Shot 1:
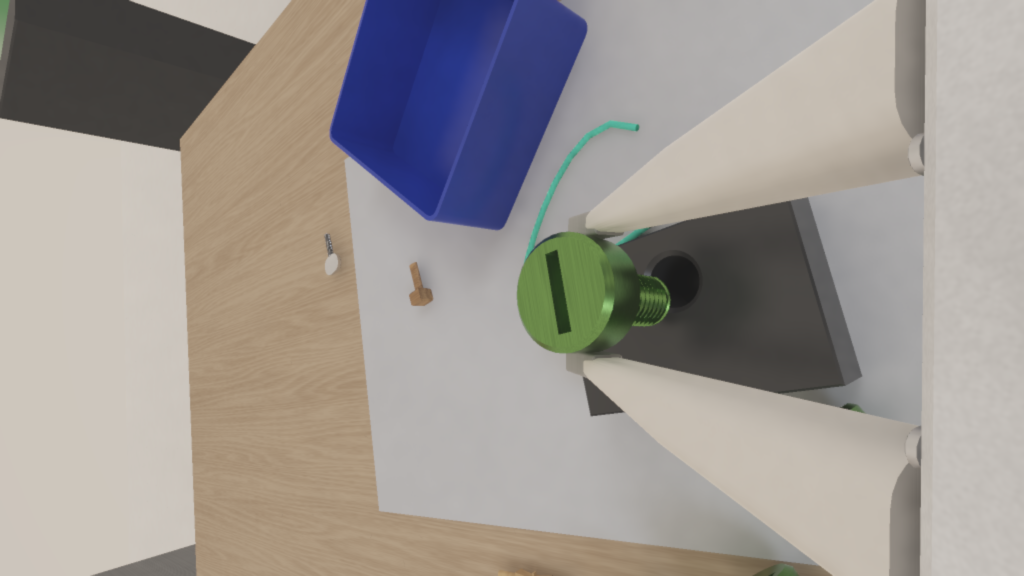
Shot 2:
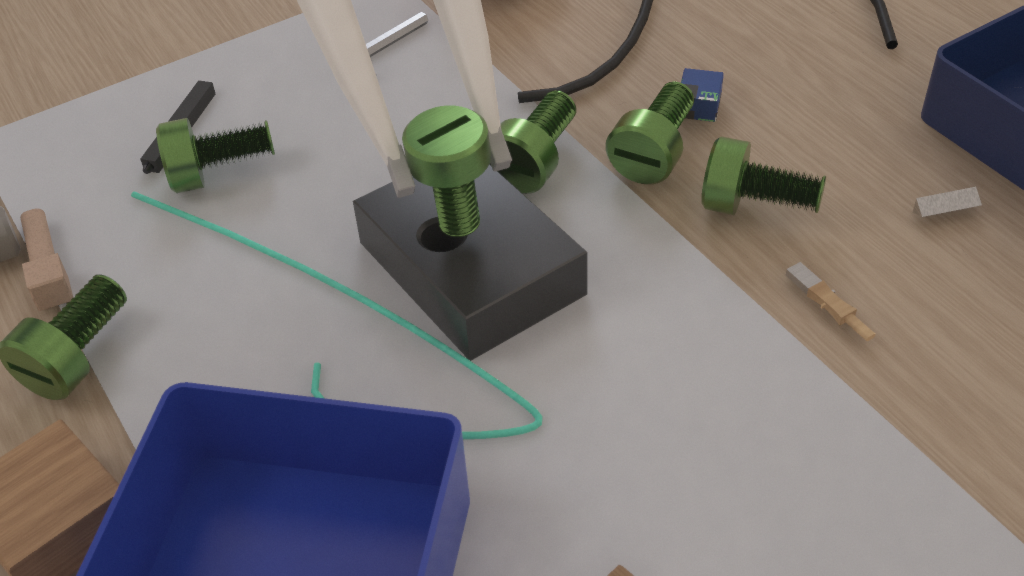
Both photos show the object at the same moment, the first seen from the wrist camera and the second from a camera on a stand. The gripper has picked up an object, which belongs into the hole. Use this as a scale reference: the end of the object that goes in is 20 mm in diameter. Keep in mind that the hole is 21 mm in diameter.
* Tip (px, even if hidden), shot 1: [647, 301]
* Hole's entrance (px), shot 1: [671, 281]
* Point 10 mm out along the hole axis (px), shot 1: [659, 280]
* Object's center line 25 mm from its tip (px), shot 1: [613, 297]
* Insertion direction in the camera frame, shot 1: [0.68, 0.02, 0.73]
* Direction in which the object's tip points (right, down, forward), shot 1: [0.68, 0.07, 0.73]
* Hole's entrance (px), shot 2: [442, 233]
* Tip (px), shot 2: [460, 223]
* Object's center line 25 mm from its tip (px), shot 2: [453, 184]
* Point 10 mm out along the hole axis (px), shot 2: [440, 218]
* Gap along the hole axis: 8.8 mm
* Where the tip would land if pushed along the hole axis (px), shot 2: [461, 236]
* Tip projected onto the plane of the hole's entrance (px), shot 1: [658, 301]

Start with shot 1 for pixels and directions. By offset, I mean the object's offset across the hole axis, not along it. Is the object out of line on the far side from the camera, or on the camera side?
On the far side from the camera, 5.3 mm.

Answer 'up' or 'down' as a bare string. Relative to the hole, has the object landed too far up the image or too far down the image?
down

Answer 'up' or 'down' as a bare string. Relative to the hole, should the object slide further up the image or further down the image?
up

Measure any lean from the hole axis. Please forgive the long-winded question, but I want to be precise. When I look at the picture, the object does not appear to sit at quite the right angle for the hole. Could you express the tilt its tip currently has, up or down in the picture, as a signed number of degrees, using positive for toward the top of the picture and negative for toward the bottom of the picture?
-3°

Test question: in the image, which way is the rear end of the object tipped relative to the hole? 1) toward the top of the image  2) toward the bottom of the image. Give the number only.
1
